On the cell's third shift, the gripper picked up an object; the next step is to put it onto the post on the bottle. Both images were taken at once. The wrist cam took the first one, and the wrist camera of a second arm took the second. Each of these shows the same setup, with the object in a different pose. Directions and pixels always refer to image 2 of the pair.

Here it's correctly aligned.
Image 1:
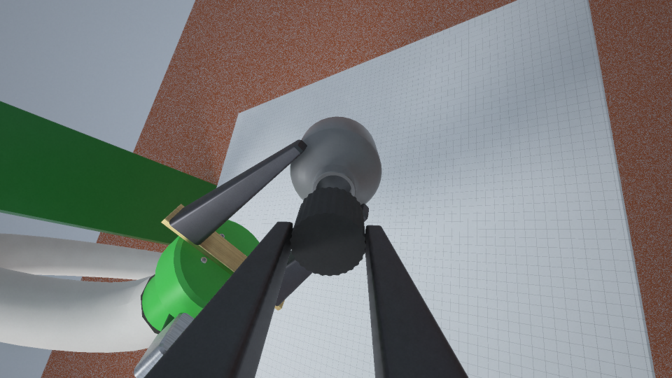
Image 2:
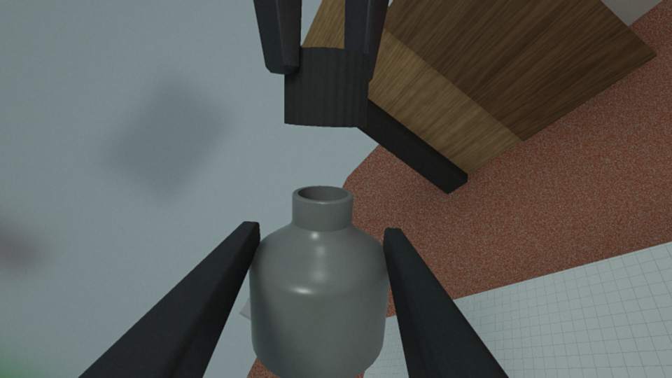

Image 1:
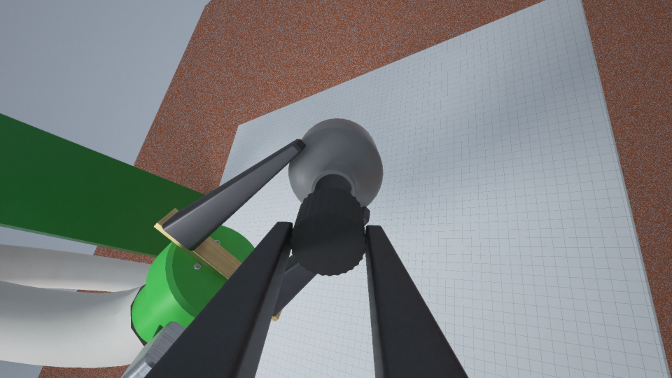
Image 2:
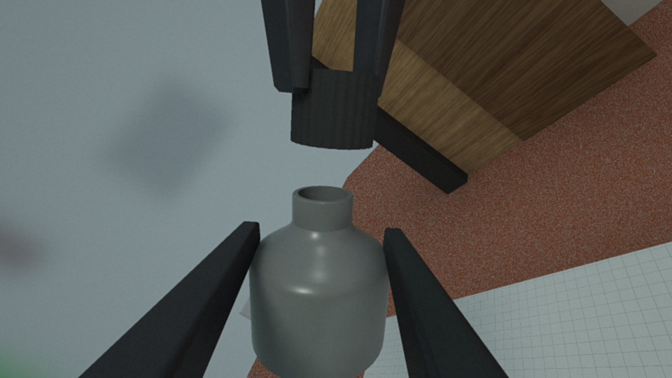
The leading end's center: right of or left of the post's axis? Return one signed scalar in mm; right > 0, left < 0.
2.7
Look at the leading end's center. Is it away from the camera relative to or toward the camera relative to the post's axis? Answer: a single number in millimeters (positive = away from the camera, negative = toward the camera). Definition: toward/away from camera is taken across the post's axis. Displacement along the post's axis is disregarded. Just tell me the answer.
-3.1
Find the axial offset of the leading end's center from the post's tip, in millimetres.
21.2 mm

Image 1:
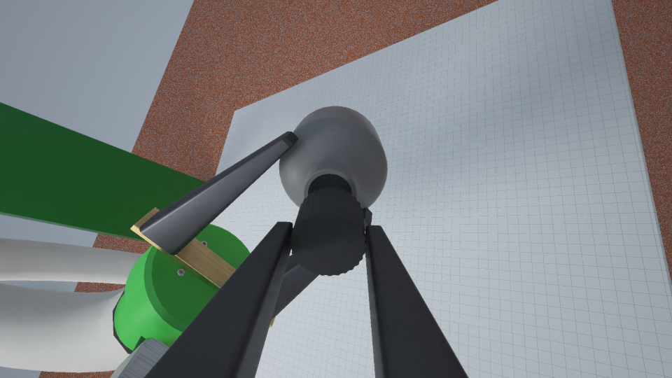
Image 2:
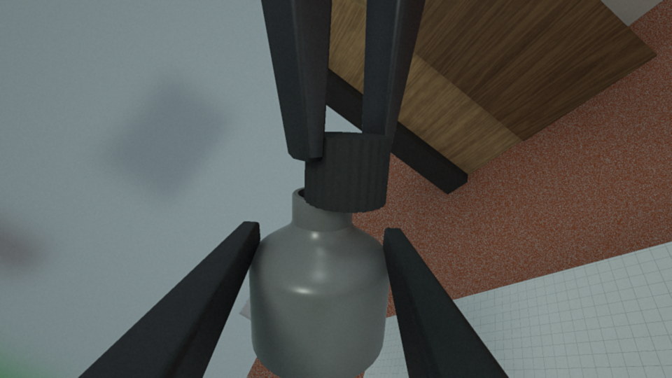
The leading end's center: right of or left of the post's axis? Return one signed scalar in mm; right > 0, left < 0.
8.8
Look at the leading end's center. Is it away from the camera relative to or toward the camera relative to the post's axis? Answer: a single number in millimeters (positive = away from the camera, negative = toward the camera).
-7.8
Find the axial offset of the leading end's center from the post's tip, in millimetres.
0.2 mm

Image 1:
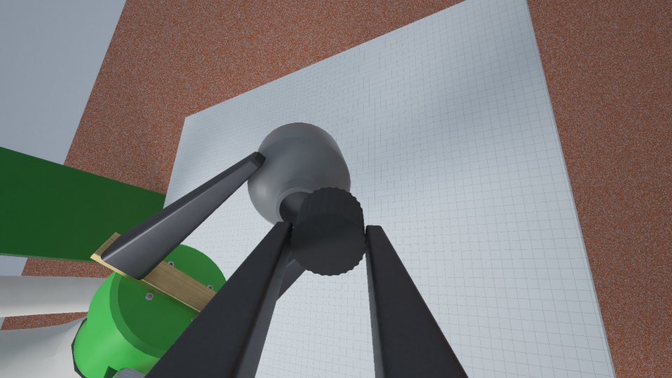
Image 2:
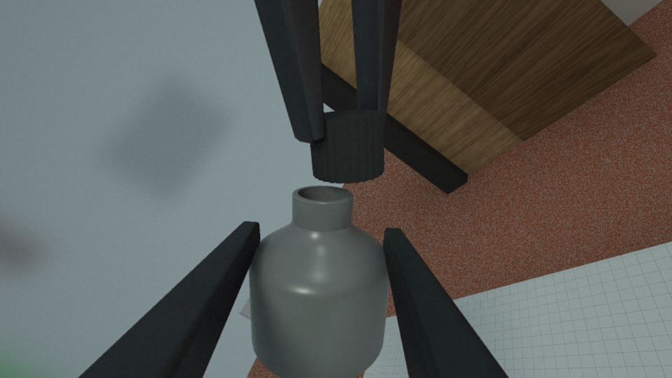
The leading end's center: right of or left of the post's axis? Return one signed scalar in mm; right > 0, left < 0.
10.3
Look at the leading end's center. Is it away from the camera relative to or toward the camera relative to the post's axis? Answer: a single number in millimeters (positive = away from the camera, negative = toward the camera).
10.8
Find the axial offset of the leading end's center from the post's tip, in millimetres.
7.4 mm
